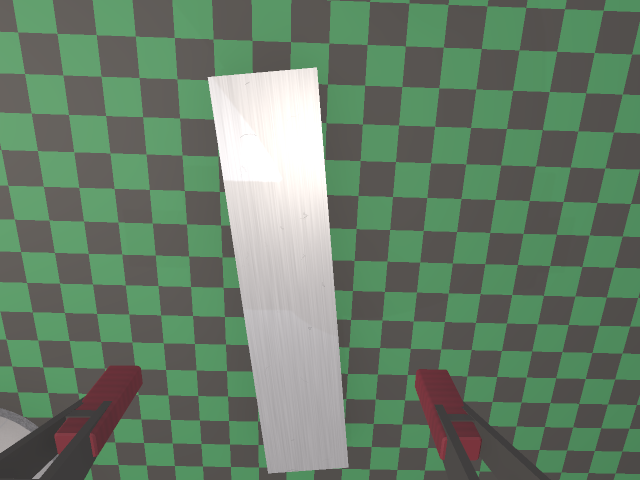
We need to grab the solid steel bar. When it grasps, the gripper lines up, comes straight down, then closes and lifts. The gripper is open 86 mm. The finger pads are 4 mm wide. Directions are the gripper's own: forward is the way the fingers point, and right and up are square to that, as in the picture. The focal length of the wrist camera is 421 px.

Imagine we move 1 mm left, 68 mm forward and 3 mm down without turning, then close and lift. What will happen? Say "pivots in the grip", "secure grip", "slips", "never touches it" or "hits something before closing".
secure grip
